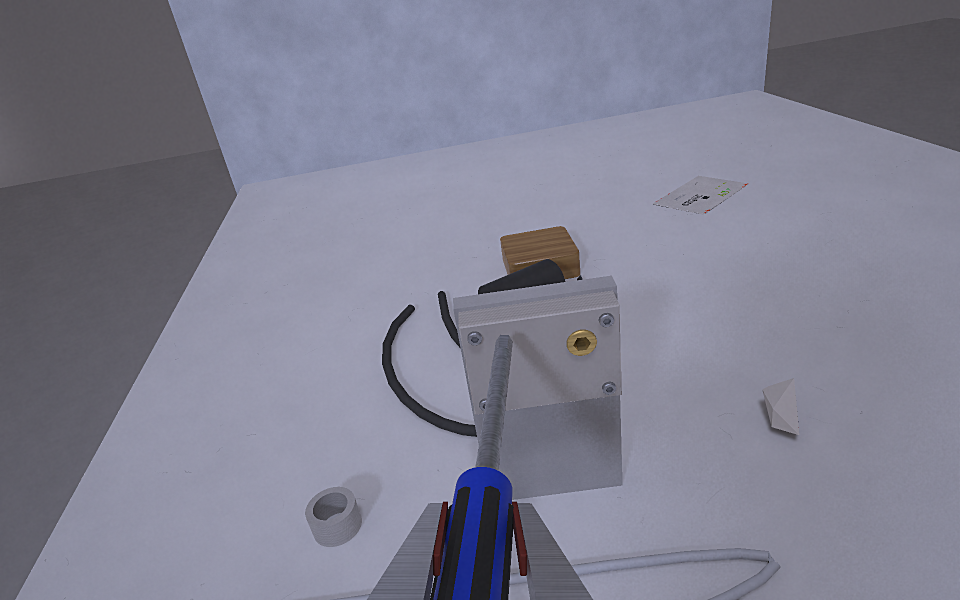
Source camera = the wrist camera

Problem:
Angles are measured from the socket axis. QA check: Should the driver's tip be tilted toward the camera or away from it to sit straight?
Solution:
The tip should be tilted 6° toward the camera.

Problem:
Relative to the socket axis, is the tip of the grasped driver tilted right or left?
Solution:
Right

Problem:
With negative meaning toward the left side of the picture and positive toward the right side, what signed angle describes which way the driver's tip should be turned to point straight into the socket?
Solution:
-7°

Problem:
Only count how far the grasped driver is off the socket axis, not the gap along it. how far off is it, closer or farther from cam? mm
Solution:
closer, 18 mm

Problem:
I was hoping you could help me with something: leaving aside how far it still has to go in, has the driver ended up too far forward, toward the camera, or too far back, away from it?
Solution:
forward

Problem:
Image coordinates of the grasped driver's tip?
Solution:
(504, 340)

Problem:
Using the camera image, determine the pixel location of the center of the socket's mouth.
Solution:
(582, 344)

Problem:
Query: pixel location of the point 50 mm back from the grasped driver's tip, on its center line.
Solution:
(493, 424)

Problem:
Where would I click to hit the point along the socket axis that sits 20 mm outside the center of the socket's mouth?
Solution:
(592, 374)

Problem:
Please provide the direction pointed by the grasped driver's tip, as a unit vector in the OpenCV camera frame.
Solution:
[0.10, -0.43, 0.90]

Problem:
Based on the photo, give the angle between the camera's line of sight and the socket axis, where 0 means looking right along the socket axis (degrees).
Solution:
36°

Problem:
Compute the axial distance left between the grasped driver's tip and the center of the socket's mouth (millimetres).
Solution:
12 mm

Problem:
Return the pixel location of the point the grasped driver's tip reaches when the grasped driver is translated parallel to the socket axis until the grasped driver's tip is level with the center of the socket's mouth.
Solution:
(501, 323)
